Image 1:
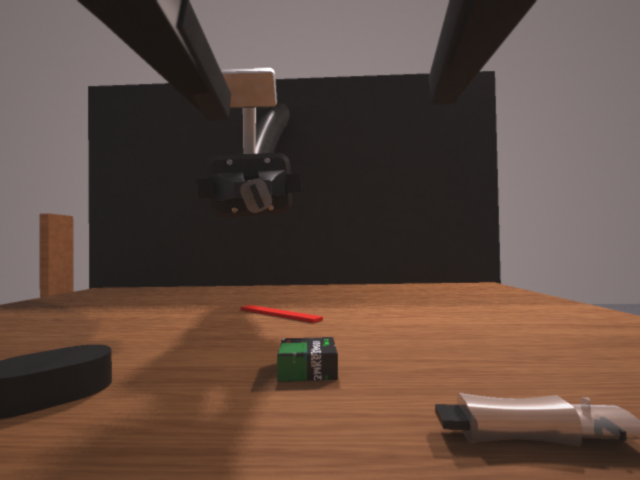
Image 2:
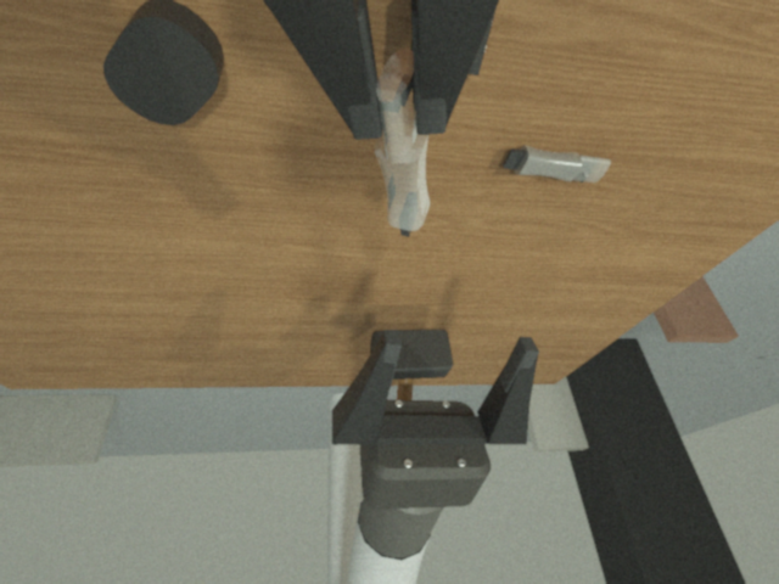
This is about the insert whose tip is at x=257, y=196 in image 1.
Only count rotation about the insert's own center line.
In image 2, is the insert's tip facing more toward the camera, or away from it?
away

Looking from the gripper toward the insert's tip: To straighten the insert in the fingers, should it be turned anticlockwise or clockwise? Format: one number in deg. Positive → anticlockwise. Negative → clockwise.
18

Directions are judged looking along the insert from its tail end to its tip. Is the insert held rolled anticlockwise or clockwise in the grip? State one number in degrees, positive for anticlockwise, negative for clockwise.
-18
